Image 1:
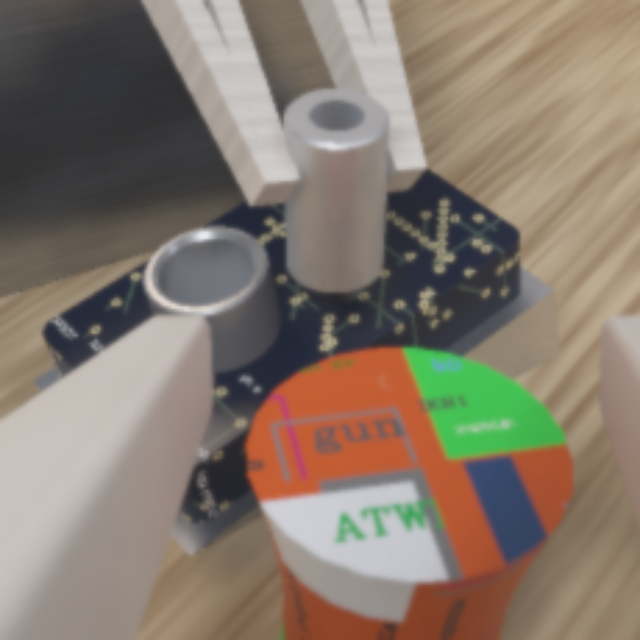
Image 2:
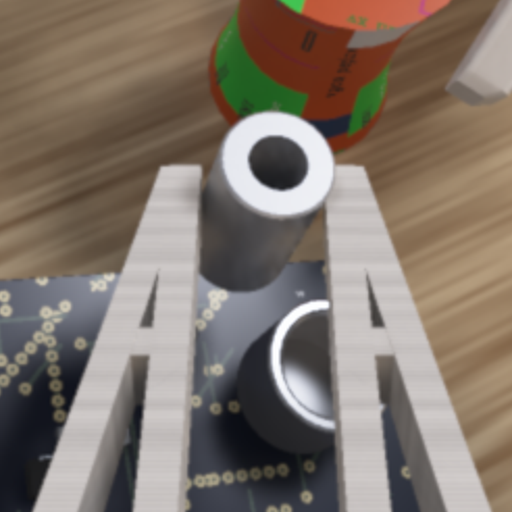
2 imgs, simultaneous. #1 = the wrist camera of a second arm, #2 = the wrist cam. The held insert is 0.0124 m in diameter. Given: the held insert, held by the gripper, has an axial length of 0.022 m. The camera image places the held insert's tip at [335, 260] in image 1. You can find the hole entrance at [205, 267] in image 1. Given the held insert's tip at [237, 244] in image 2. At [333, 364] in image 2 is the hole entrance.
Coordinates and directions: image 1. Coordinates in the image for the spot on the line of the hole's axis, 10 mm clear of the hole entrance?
[189, 212]
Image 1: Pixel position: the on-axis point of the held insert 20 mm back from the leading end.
[336, 131]
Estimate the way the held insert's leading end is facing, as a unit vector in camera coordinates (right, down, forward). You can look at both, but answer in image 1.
[-0.04, 0.76, 0.65]
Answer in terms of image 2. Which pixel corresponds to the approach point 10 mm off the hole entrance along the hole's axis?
[368, 339]
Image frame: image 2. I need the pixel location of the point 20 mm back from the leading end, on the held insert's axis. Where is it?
[273, 172]
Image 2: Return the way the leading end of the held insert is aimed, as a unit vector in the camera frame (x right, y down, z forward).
[-0.21, 0.41, 0.89]
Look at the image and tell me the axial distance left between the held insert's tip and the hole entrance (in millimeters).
3.6 mm
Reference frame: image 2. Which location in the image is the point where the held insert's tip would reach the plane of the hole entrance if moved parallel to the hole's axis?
[227, 254]
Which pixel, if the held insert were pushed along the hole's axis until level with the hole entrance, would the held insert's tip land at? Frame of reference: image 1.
[338, 280]
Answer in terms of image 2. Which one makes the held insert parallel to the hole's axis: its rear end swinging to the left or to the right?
Right
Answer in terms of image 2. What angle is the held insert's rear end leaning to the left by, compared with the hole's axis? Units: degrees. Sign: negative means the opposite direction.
9
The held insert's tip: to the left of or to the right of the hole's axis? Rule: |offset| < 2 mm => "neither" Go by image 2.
Left
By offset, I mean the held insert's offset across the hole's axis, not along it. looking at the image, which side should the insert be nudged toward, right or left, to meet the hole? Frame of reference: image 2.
right
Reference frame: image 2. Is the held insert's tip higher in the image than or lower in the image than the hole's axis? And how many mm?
Higher, 12.3 mm
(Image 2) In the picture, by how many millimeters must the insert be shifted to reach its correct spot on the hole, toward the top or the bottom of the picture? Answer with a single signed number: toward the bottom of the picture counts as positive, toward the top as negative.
+12.3 mm
